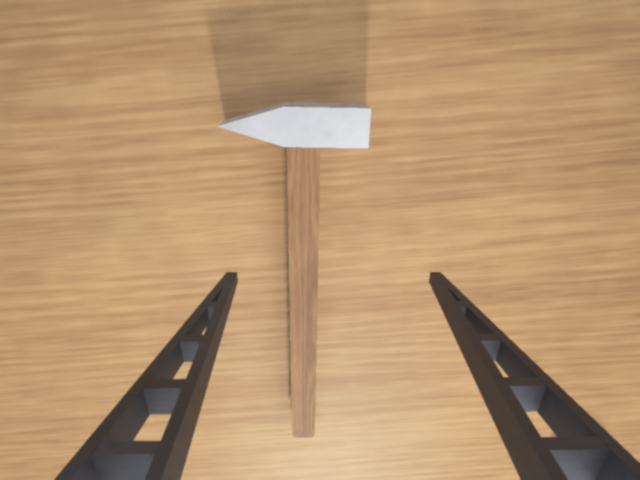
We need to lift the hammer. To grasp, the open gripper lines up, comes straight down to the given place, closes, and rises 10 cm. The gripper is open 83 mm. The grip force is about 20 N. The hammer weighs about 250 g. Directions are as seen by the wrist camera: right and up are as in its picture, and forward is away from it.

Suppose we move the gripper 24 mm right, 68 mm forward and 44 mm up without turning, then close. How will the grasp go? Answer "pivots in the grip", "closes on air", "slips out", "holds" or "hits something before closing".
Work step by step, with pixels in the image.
Open fingertips: (300, 193) and (437, 194)
Their height above the table: 9 mm
Way in: a finger hits the hammer at (300, 201).
Answer: hits something before closing

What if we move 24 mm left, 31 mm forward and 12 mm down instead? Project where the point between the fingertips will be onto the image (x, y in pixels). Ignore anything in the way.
(284, 293)

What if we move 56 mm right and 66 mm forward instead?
(424, 266)

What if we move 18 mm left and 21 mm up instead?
(292, 227)

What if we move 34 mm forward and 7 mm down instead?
(331, 285)
